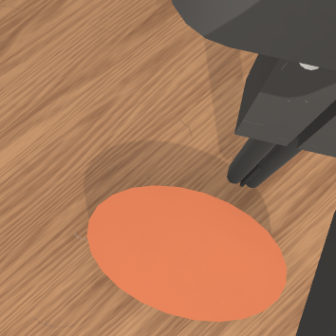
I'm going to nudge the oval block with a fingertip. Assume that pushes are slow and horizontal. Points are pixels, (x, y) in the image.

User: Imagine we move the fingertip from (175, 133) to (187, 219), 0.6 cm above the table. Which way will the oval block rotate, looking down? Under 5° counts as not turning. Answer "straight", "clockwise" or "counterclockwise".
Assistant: straight
